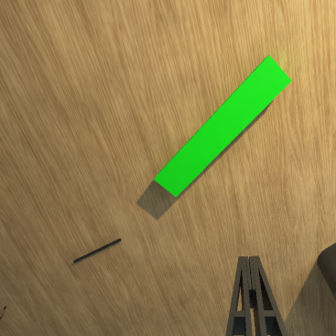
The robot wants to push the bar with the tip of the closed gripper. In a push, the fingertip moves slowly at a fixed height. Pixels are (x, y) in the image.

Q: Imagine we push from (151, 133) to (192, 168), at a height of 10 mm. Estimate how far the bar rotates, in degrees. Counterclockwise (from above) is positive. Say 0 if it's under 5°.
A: 21
